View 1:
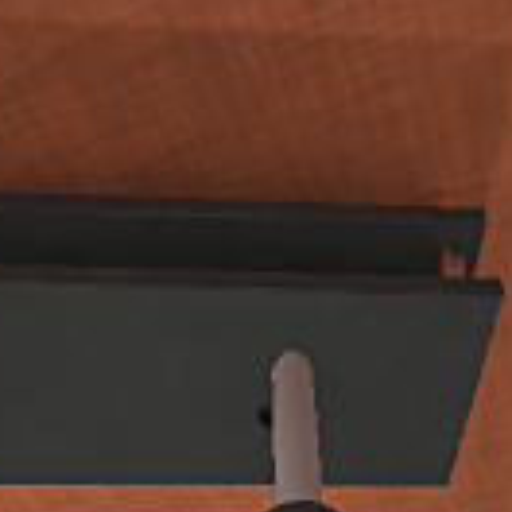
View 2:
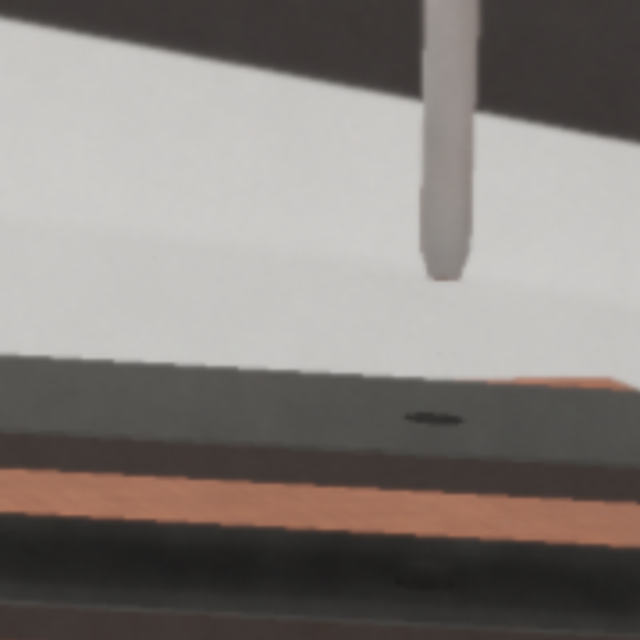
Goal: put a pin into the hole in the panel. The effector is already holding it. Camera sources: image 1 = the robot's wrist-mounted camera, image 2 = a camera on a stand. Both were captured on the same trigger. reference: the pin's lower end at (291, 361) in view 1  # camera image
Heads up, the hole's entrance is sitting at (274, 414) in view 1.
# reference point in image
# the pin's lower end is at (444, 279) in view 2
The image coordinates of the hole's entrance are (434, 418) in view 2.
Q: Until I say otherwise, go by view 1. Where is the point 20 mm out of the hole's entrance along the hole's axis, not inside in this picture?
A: (278, 510)

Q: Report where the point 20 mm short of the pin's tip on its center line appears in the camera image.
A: (295, 443)

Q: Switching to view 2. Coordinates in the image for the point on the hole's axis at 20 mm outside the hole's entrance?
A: (448, 213)

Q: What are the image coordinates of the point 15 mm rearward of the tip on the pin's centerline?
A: (448, 129)

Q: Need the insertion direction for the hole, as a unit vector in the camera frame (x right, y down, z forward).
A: [-0.07, 0.96, 0.28]

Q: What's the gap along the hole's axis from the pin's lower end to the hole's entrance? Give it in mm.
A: 10.6 mm

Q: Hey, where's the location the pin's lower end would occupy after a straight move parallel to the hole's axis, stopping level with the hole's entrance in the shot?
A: (437, 383)

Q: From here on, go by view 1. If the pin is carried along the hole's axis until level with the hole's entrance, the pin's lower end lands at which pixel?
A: (288, 309)

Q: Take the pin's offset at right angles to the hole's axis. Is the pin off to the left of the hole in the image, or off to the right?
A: It's off to the right.

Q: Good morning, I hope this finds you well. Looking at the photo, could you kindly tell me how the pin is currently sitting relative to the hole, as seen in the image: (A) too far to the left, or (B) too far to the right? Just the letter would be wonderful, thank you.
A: B

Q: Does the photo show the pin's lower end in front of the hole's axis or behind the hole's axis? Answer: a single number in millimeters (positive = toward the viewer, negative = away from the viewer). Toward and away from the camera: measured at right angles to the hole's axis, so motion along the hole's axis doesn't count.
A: 19.6

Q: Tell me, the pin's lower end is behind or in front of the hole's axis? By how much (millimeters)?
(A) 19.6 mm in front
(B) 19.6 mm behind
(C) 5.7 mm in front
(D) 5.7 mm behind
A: A

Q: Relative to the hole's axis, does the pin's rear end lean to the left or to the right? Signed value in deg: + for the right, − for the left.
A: -1

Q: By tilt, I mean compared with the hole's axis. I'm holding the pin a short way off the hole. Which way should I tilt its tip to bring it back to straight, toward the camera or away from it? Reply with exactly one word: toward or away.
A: toward

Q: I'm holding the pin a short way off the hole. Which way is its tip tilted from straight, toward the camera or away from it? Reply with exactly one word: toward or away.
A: away

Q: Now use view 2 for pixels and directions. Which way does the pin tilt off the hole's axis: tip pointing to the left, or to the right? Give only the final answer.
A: right

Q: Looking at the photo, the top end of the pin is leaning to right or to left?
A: left

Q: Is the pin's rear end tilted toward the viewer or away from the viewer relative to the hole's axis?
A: away

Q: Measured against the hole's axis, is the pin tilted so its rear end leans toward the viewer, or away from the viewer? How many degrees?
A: 13° away
